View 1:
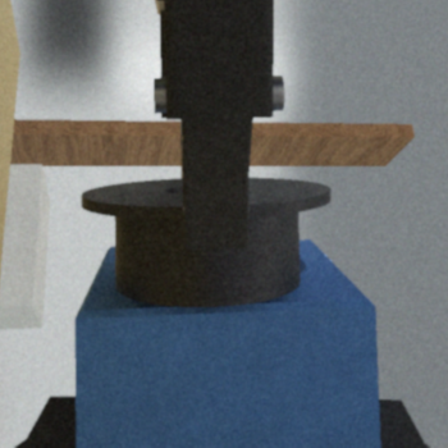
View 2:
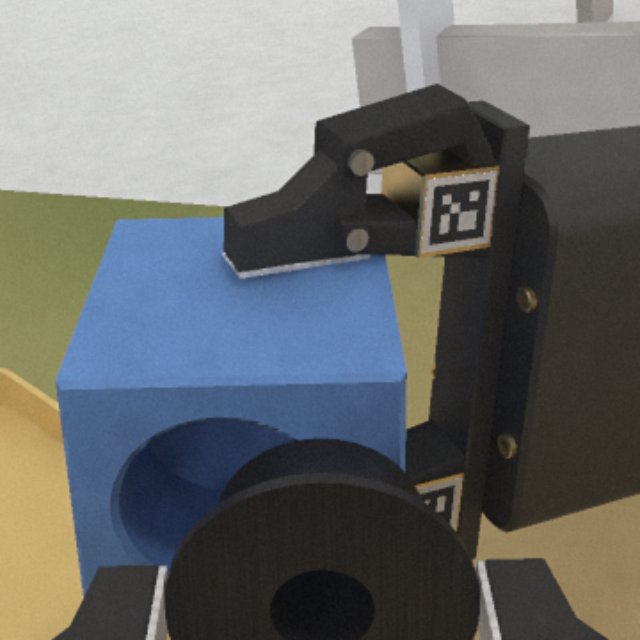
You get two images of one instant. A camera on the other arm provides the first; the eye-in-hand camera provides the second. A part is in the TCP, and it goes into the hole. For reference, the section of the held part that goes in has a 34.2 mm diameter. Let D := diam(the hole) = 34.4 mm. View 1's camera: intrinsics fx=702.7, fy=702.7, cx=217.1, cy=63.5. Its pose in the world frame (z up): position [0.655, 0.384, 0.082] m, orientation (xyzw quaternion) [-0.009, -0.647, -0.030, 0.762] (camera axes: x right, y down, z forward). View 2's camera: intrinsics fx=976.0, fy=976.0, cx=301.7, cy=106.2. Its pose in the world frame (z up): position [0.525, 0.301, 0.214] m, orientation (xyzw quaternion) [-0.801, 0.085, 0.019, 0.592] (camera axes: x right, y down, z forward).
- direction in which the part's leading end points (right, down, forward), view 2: [0.00, -0.34, 0.94]
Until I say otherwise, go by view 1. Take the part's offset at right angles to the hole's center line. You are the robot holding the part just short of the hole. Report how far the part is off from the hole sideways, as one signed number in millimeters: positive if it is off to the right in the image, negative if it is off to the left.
-1.8 mm
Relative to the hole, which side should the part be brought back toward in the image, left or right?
Right
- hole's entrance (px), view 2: (223, 511)
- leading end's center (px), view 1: (208, 281)
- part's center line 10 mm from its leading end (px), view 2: (321, 573)
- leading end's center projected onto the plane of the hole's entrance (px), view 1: (208, 285)
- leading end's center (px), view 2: (320, 525)
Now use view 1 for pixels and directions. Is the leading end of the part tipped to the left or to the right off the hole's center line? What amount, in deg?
left, 0.1 degrees
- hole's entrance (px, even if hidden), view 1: (217, 265)
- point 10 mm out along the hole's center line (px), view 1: (215, 217)
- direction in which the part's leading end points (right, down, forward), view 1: [0.02, 1.00, -0.06]
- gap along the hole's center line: 0.8 mm
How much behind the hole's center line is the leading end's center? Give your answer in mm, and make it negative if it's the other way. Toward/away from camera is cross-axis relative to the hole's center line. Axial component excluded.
-15.7
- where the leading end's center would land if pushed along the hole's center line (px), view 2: (320, 521)
